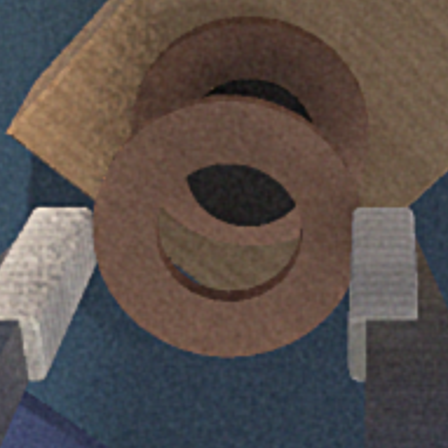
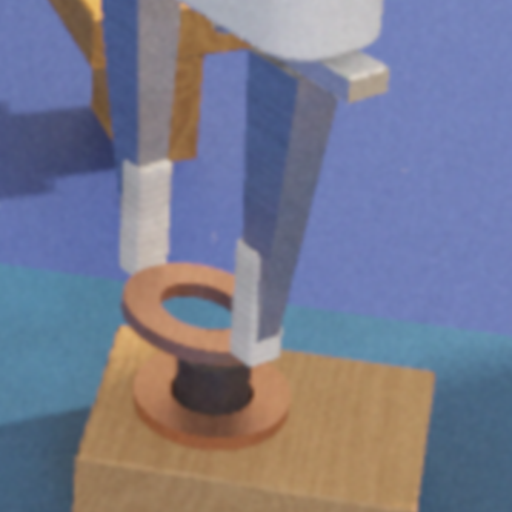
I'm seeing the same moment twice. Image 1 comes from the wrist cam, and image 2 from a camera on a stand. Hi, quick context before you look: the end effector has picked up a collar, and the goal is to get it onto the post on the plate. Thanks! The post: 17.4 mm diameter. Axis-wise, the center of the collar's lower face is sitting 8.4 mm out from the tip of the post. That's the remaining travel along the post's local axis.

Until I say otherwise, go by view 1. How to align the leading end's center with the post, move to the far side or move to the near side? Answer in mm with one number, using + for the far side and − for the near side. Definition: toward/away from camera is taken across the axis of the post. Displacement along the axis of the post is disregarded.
-4.2
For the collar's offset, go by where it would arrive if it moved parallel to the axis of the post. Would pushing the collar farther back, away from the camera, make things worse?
Yes
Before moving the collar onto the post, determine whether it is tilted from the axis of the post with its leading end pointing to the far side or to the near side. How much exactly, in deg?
far side, 9 degrees
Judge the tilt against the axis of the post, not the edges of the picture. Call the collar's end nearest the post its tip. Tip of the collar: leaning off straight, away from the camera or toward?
Away
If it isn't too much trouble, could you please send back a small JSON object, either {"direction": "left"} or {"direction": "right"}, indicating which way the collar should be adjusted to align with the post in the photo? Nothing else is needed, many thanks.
{"direction": "right"}
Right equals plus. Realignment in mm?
1.5 mm
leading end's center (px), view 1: x=230, y=224
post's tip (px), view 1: x=247, y=172
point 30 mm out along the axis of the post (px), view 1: x=235, y=278
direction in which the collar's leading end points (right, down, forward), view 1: [-0.10, -0.33, 0.94]
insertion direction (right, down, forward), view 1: [-0.05, -0.47, 0.88]
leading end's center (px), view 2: x=198, y=320
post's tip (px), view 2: x=215, y=350
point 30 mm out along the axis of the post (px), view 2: x=224, y=242
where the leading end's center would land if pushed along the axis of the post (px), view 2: x=195, y=350
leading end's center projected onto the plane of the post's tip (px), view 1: x=233, y=197
